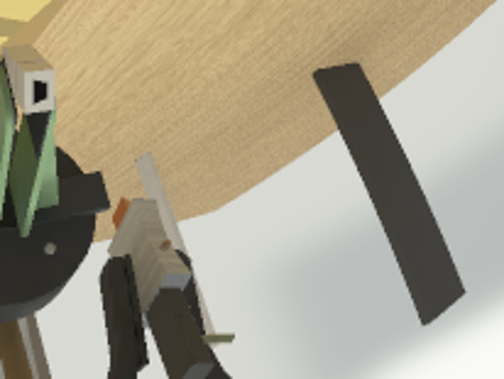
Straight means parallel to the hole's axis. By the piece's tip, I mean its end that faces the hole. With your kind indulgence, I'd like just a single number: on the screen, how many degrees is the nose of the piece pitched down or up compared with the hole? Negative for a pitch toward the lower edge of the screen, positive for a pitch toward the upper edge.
+8°
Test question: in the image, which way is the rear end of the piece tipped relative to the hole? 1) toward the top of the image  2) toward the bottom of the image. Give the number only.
2
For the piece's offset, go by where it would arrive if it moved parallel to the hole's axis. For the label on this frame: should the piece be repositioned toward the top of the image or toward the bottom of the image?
Top
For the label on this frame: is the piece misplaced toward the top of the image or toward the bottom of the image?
Bottom
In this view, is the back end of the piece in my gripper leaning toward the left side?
Yes
